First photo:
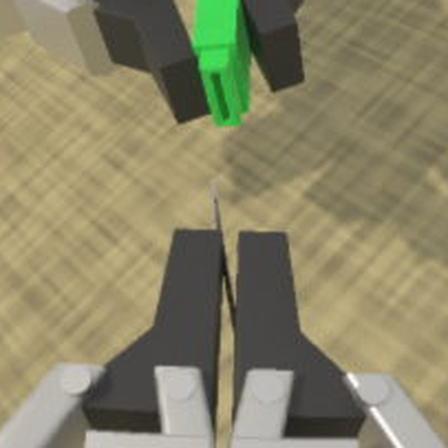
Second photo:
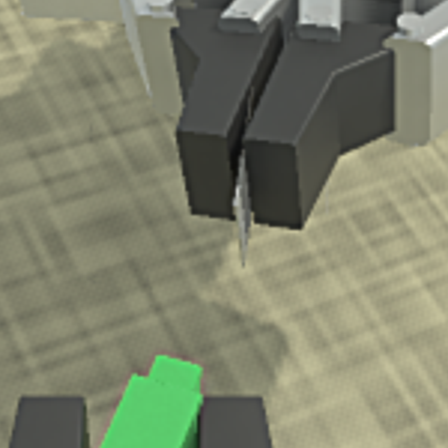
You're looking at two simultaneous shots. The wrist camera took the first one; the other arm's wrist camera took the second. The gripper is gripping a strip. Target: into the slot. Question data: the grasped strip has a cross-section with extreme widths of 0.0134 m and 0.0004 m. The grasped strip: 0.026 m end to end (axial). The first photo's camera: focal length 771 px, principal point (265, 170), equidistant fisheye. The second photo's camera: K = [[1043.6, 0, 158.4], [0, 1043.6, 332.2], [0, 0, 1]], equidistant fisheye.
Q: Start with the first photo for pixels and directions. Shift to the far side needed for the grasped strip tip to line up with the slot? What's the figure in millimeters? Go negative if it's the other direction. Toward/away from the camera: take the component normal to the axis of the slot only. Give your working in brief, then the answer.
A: The first photo: tip at (213, 202), slot at (221, 98)
The second photo: tip at (239, 238), slot at (179, 399)
Let g be the gap along the axis, d the offset away from the first photo's camera, and s the offset to the right in the first photo
s ≈ -0.3 mm
In the first photo it looks 18.8 mm out along the axis: 0.75 g + 0.67 d = 18.8
In the second photo it looks 24.8 mm out along the axis: 0.86 g - 0.48 d - 0.2 s = 24.8
Solving: g = 27.3 mm, d = -2.5 mm
Answer: 2.5
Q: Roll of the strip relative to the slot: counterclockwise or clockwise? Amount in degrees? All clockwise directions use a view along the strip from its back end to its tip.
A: Clockwise, 8°
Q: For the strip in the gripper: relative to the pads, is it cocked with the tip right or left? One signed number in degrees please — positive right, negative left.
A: -11
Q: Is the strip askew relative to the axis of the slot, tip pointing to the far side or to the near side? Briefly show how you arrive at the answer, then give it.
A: If it were straight, the strip would be seen about 56° from end-on
It's seen about 54° from end-on
Its back end leans 56 - 54 = 2° to the near side, so its tip points to the far side
Answer: Far side
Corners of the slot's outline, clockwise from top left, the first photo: (210, 74), (219, 73), (230, 121), (222, 122)
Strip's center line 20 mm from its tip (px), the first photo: (230, 297)
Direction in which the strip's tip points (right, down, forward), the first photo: [-0.18, -0.77, 0.61]
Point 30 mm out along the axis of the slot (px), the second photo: (244, 237)
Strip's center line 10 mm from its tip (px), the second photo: (246, 188)
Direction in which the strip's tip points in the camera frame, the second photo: [-0.15, 0.80, -0.58]
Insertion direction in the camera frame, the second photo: [-0.33, 0.76, -0.56]
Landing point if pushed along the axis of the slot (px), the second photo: (178, 388)
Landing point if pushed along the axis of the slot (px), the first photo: (220, 90)
